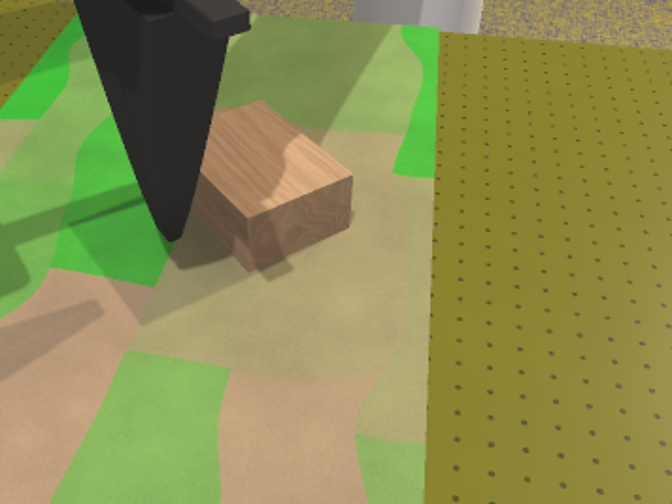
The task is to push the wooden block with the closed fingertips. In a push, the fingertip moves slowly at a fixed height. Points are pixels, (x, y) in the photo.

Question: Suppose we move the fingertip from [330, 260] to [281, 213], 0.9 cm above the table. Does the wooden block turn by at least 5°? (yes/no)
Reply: no
